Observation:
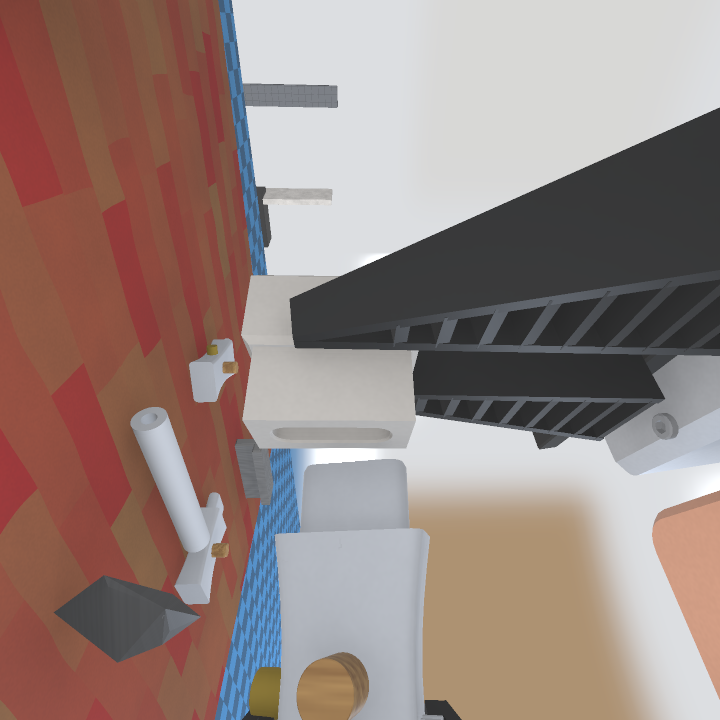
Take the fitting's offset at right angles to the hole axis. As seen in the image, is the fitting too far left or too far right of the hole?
Too far right
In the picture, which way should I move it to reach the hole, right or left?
left
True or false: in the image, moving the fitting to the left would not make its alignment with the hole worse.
True
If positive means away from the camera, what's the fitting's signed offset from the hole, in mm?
+8 mm
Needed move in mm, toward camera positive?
8 mm
